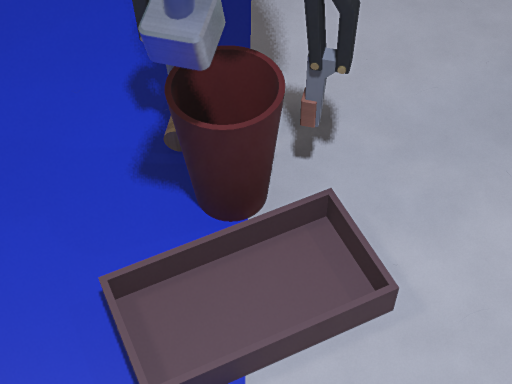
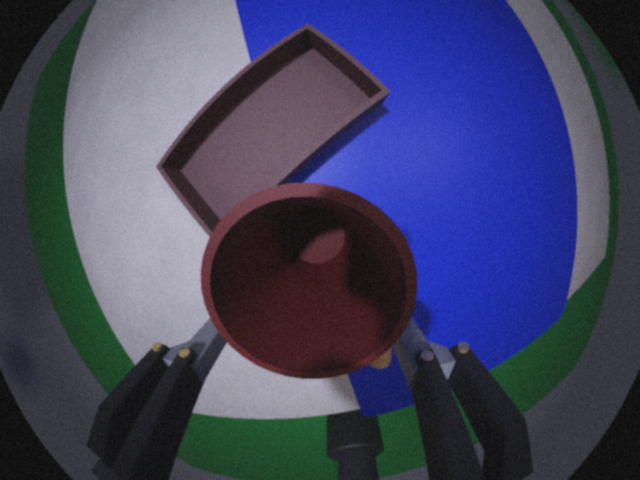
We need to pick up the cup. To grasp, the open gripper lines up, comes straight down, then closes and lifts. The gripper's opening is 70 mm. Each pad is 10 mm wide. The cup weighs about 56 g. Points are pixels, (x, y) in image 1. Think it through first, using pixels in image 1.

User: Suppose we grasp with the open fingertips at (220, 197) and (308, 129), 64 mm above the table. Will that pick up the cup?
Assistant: Way in: clear.
The fingers overlap it by 32 mm from their tips.
They meet a corner or a slope.
That's too steep for friction to hold.
Answer: No.
